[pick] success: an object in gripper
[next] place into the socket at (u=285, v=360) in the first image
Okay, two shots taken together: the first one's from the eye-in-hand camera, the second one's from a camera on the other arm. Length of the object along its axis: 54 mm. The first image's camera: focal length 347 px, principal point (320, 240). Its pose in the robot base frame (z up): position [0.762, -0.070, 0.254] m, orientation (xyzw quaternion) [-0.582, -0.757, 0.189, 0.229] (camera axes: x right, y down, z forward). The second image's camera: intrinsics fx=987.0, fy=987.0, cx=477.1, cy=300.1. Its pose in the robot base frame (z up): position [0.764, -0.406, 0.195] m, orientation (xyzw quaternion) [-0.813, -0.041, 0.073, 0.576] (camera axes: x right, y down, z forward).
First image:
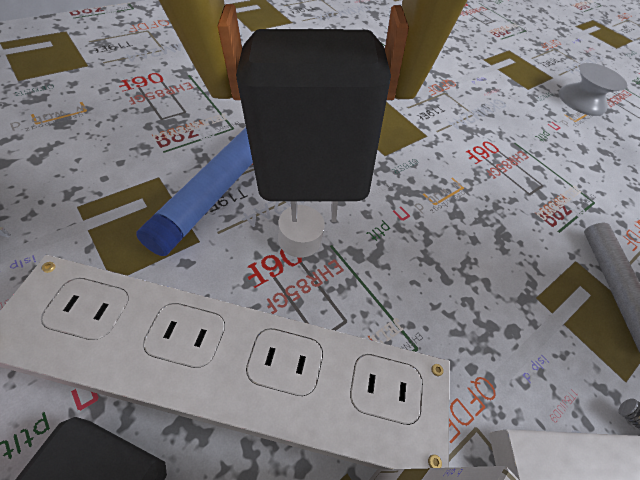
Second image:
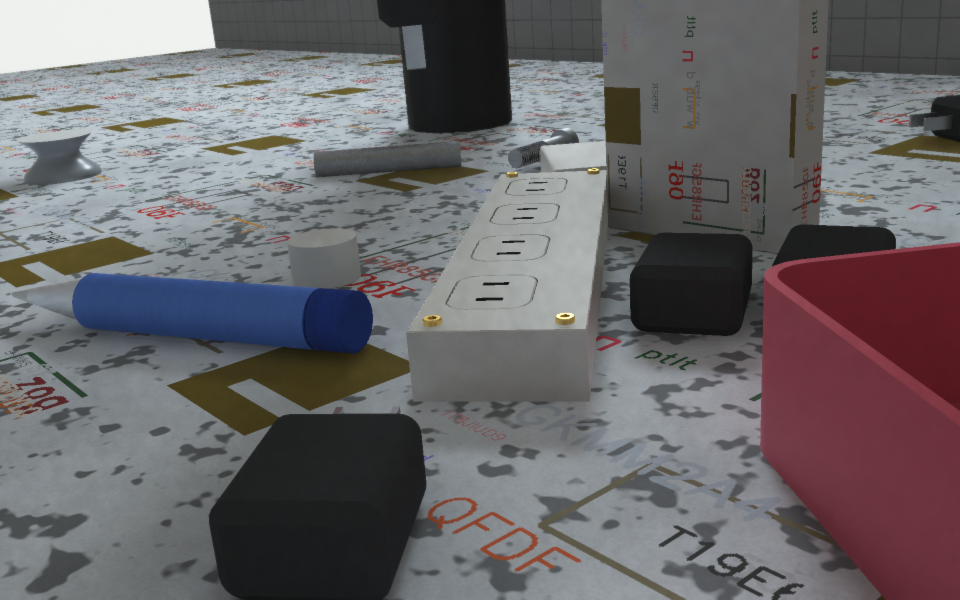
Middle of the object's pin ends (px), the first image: (314, 215)
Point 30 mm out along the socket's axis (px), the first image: (289, 336)
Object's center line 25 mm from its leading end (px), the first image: (314, 156)
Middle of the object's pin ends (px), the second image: (416, 64)
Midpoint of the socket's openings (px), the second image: (525, 213)
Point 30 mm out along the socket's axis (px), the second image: (520, 127)
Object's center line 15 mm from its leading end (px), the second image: (410, 19)
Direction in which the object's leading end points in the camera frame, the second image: [0.09, 0.90, 0.43]
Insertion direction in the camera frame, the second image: [0.07, 0.94, 0.33]
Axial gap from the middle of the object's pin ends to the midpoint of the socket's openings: 5.28 cm
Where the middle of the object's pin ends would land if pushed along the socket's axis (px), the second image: (429, 218)
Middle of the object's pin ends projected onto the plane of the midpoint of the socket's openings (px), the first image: (301, 286)
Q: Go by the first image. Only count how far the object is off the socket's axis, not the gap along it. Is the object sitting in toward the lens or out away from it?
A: out
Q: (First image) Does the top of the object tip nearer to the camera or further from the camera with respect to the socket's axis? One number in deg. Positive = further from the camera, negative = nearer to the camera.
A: 1
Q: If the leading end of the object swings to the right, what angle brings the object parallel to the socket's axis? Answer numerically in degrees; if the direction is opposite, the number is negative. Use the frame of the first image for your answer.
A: -7
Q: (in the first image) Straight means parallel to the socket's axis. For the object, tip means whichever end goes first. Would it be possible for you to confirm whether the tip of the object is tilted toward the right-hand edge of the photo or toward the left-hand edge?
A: It is tilted toward the right-hand edge.
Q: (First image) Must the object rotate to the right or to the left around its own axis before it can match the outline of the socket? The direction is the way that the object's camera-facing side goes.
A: Left
